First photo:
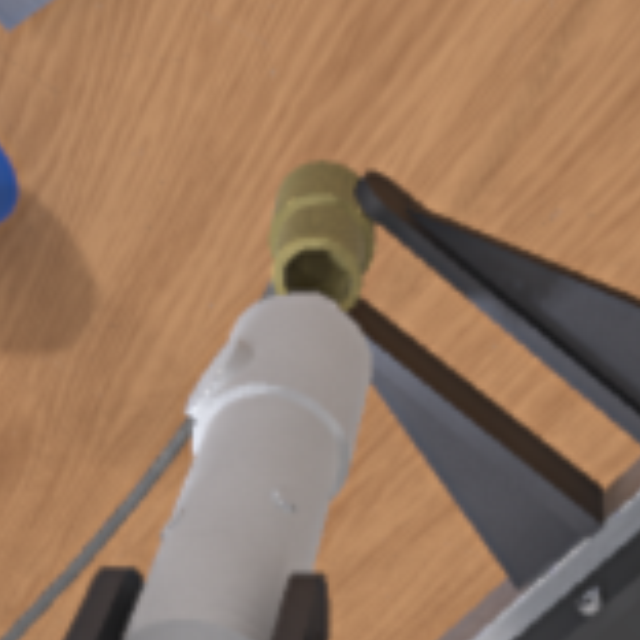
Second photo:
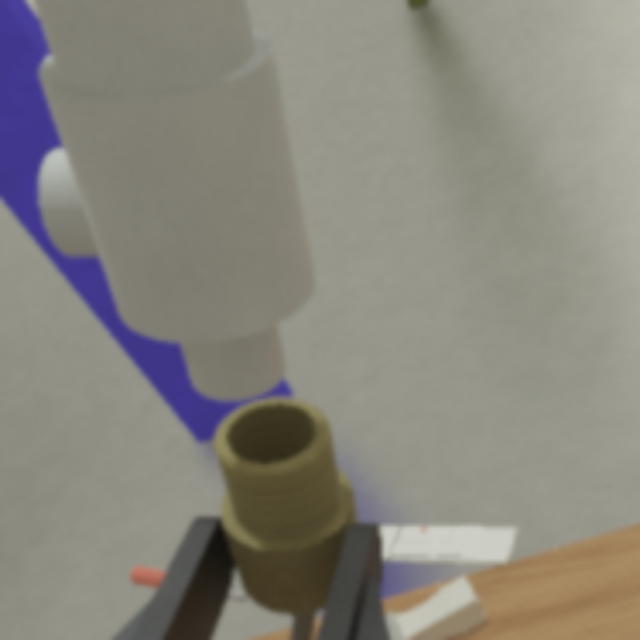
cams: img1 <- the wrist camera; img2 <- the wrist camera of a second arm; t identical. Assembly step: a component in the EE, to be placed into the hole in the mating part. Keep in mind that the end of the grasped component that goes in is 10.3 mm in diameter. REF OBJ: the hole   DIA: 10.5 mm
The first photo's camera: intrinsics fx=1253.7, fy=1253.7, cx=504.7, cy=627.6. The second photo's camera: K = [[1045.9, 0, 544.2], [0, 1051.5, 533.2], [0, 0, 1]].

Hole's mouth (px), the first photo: (317, 280)
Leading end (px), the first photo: (312, 323)
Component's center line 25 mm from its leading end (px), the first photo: (282, 416)
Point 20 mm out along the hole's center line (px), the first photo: (308, 349)
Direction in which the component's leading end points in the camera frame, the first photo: [0.04, -0.67, 0.74]
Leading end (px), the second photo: (240, 375)
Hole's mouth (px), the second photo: (272, 432)
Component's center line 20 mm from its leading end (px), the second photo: (195, 202)
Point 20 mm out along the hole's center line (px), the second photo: (238, 287)
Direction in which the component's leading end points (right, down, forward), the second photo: [0.02, 0.73, 0.68]
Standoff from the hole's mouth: 9 mm
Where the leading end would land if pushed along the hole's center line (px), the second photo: (255, 437)
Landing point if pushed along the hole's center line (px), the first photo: (316, 292)

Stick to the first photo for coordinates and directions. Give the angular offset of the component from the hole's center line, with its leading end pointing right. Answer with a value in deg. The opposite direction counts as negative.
5

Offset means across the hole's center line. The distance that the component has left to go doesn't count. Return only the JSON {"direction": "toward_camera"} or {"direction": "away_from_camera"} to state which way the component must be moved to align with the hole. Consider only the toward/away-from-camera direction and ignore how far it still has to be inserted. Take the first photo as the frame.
{"direction": "toward_camera"}

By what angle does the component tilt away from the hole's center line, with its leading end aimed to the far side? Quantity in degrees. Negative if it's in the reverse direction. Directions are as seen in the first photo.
0
